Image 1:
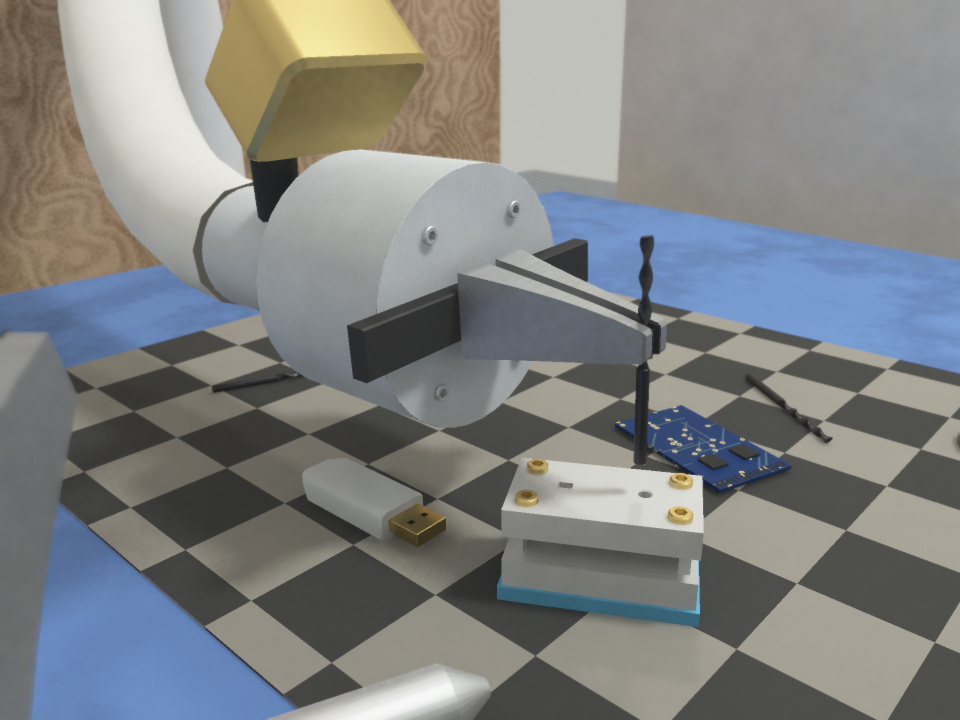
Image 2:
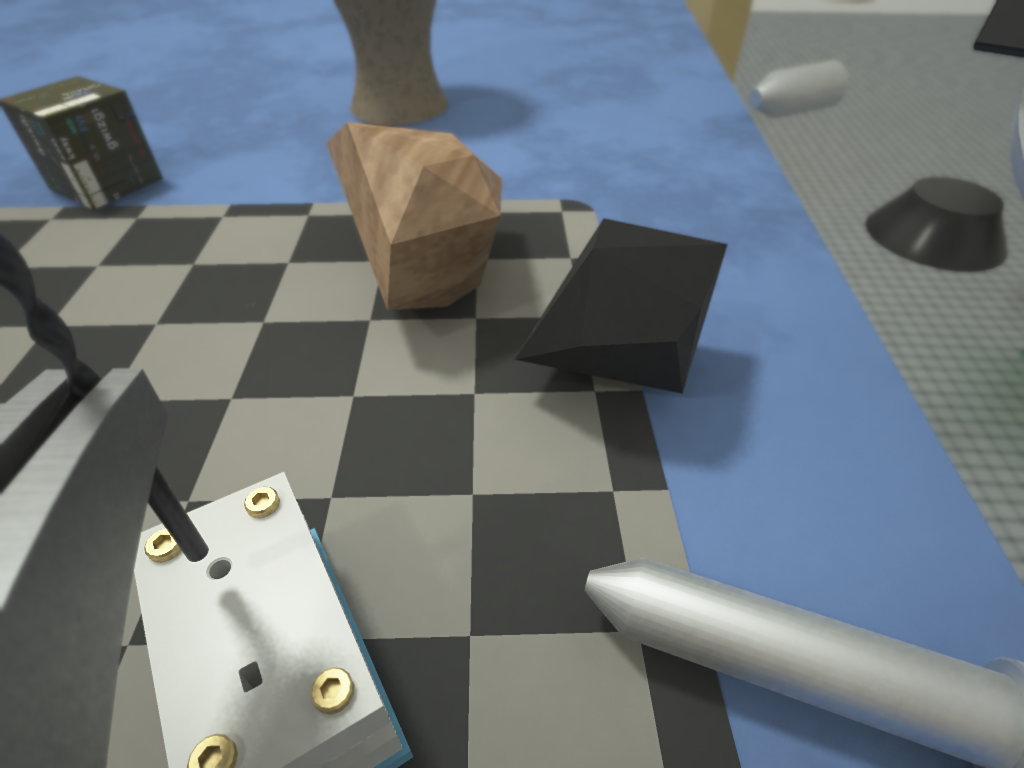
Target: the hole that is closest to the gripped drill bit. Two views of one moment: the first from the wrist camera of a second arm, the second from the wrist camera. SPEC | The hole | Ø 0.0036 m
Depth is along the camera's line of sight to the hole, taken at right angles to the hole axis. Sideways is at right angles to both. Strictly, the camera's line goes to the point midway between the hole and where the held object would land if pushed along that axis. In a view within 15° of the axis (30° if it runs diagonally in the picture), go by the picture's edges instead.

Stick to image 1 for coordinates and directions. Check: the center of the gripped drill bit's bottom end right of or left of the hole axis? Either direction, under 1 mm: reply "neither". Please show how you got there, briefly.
Lower end at (640, 462), hole at (644, 493)
Gap along the axis ≈ 8.4 mm
Pushed straight in, it lands at (638, 491)
Its miss has a component of 6.9 px left
Scale that way ≈ 3.93 px/mm
Offset = 6.9 / 3.93 = 1.8 mm
Final answer: Left

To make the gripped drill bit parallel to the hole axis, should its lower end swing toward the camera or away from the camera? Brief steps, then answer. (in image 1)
Lower end at (640, 462)
50 mm back along its center line: (645, 276)
If it were straight, that would be at (652, 274)
The difference has a component of 1.7 px toward the camera
At about 1.17 px/mm, that's 1.7 / 1.17 = 1.5 mm
Its top leans asin(1.5 / 50) = 2° that way, so its lower end points away from the camera
Final answer: Toward

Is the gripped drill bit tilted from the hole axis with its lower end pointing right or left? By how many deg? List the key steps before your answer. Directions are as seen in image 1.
Lower end at (640, 462)
50 mm back along its center line: (645, 276)
If it were straight, that would be at (652, 274)
The difference has a component of 6.7 px left
At about 4.36 px/mm, that's 6.7 / 4.36 = 1.5 mm
Its top leans asin(1.5 / 50) = 2° that way, so its lower end points right
Final answer: Right, 2°

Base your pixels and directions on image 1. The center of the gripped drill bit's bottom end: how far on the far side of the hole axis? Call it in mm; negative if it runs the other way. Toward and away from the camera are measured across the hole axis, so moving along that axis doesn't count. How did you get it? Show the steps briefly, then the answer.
Image 1: lower end at (640, 462), hole at (644, 493)
Image 2: lower end at (198, 553), hole at (219, 568)
Let g be the gap along the axis, d the offset away from image 1's camera, and s the offset to the right in image 1
s ≈ -1.7 mm
In image 1 it looks 7.7 mm out along the axis: 0.86 g + 0.51 d = 7.7
In image 2 it looks -1.2 mm across the axis (right is positive): -0.98 d + 0.22 s = -1.2
Solving: g = 8.5 mm, d = 0.8 mm
Final answer: +0.8

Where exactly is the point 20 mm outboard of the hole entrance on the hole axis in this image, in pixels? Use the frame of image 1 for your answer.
(649, 424)

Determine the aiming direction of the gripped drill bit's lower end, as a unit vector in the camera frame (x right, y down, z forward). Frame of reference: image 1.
[0.05, 0.92, 0.39]

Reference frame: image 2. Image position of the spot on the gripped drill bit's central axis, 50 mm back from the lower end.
(28, 301)

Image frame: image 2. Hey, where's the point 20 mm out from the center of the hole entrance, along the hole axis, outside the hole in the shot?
(172, 501)

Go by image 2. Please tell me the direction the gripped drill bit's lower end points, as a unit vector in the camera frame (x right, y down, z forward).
[-0.04, 0.70, 0.71]

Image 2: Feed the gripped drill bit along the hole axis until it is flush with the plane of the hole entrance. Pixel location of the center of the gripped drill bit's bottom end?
(216, 578)
